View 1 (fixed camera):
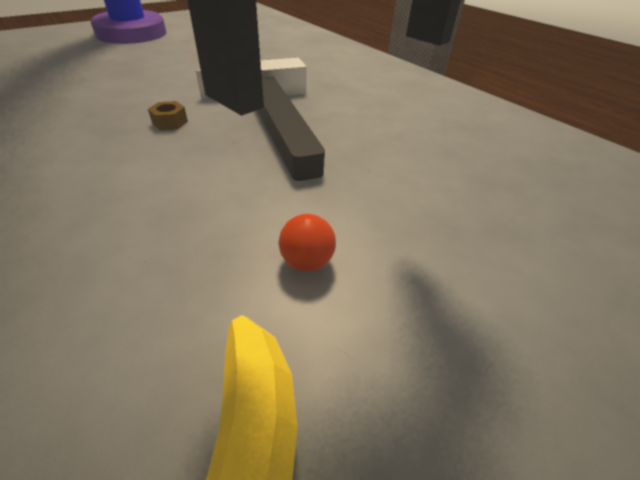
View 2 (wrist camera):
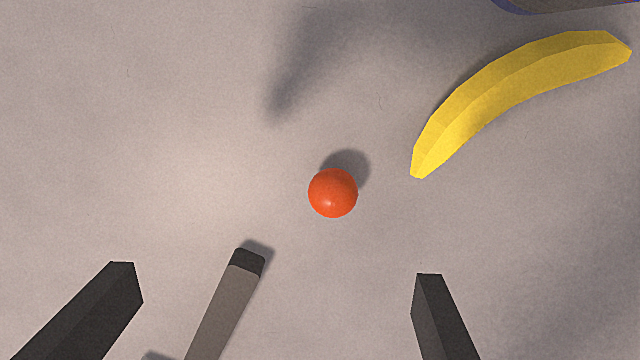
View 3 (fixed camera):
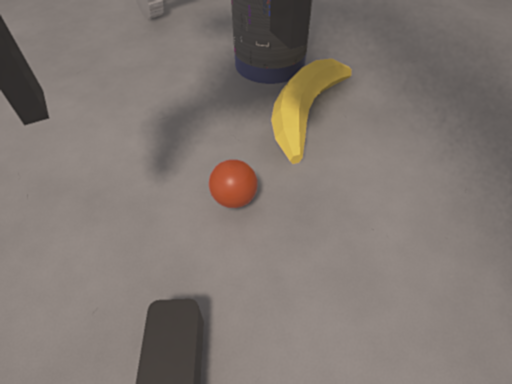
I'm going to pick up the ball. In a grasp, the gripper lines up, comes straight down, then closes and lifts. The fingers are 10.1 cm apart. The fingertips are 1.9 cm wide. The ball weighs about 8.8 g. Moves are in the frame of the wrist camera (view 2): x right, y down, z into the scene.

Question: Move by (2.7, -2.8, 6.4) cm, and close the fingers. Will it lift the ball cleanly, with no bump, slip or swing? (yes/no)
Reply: no
